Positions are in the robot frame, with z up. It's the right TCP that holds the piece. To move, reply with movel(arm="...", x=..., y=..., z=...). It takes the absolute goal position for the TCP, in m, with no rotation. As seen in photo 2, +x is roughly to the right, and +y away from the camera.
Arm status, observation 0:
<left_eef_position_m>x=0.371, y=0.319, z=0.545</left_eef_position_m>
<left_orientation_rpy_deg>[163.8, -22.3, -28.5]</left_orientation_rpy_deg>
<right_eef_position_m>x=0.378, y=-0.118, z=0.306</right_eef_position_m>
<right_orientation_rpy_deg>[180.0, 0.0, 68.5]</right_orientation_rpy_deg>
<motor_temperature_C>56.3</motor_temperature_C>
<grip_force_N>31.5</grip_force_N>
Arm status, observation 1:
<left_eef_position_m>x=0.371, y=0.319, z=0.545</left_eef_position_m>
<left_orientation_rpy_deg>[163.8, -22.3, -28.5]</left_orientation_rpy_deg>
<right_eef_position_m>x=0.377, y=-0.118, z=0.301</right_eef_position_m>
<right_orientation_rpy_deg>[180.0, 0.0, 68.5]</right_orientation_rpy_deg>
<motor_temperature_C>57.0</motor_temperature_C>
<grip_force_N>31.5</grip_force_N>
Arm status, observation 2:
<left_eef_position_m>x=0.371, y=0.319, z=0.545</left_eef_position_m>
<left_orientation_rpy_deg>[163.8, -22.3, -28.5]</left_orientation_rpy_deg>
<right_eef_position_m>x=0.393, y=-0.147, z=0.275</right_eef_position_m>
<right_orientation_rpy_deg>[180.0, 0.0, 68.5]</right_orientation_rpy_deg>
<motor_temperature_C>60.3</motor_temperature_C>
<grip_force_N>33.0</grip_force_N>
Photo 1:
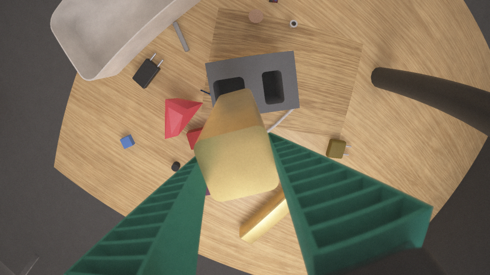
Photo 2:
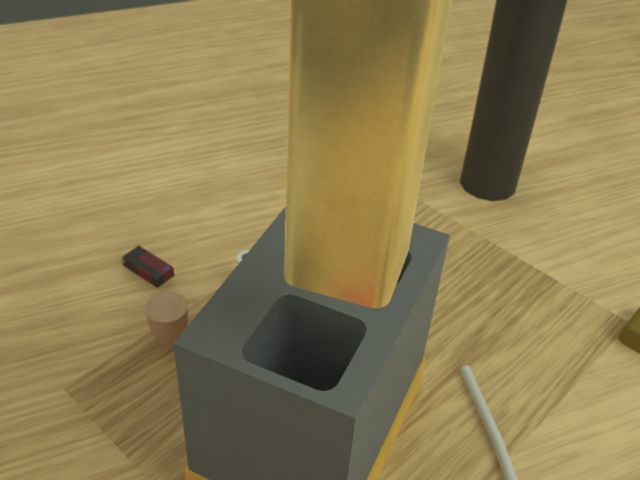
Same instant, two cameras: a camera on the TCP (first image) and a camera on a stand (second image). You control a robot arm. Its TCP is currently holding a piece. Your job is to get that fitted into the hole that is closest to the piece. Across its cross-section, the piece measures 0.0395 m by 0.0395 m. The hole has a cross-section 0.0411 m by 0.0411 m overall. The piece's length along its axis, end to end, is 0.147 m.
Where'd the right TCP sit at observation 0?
x=0.378, y=-0.118, z=0.306

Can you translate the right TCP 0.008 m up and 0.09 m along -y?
movel(arm="right", x=0.393, y=-0.237, z=0.283)

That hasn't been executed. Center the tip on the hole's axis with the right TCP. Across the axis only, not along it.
movel(arm="right", x=0.379, y=-0.149, z=0.275)
